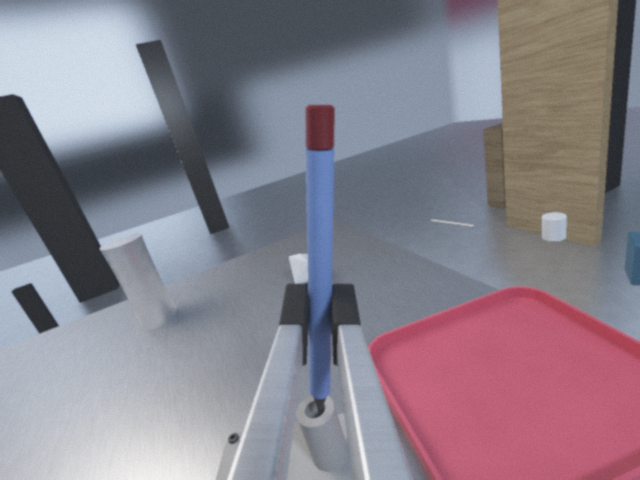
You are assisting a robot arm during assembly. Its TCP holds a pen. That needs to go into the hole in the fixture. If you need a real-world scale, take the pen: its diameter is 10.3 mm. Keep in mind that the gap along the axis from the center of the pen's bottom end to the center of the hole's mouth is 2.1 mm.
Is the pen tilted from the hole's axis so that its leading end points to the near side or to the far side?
Far side

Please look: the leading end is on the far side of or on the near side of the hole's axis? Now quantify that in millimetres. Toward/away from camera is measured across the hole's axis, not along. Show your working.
Leading end at (319, 412), hole at (315, 409)
Gap along the axis ≈ 2.1 mm
Pushed straight in, it lands at (320, 415)
Its miss has a component of 8.4 px to the near side
Scale that way ≈ 1.53 px/mm
Offset = 8.4 / 1.53 = 5.5 mm
Answer: Near side, 5.5 mm

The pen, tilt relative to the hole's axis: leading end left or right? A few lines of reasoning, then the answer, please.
Leading end at (319, 412)
50 mm back along its center line: (319, 336)
If it were straight, that would be at (294, 336)
The difference has a component of 24.0 px right
At about 2.17 px/mm, that's 24.0 / 2.17 = 11.1 mm
Its top leans asin(11.1 / 50) = 13° that way, so its leading end points left
Answer: Left

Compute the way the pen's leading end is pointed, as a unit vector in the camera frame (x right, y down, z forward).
[0.00, 0.92, 0.40]

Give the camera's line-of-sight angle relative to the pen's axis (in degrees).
39°

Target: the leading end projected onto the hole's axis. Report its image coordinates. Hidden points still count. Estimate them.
(314, 406)
